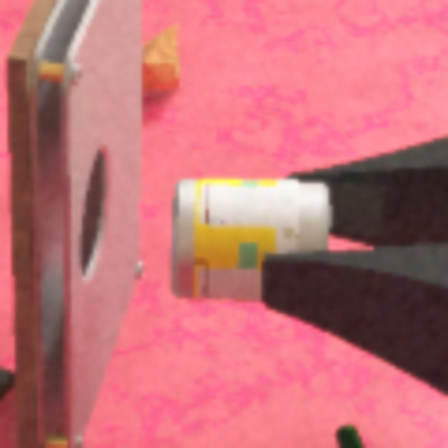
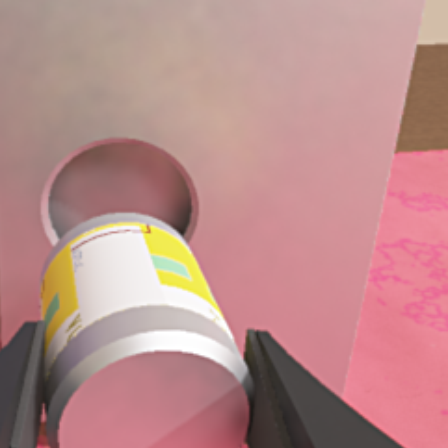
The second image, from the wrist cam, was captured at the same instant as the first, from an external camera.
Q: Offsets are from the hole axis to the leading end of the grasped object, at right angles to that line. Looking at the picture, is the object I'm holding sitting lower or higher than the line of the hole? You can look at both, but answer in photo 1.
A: lower

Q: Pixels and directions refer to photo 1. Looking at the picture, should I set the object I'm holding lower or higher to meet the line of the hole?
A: higher

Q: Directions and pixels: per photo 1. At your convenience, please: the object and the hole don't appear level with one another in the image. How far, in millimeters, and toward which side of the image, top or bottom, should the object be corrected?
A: Toward the top, 4.5 mm

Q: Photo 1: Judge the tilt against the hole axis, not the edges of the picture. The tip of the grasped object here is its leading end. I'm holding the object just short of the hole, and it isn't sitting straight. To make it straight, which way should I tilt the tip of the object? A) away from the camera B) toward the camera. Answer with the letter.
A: A

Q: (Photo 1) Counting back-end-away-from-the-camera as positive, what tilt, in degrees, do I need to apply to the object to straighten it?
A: -7 degrees

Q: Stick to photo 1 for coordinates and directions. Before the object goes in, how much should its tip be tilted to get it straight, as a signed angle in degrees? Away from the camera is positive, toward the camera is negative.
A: +7°

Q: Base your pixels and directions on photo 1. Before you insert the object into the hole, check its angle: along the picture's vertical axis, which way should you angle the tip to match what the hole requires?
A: Up

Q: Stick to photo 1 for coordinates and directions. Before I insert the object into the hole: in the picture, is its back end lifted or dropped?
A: Lifted

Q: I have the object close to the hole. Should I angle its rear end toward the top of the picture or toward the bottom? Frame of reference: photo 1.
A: Bottom

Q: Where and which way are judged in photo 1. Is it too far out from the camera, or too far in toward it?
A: Too far out from the camera, 3.3 mm.

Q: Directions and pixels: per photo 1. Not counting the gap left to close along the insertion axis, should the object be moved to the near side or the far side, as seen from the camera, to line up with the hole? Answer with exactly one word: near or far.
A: near

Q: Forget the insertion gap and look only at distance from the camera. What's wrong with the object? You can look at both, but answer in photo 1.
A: Too far from the camera.
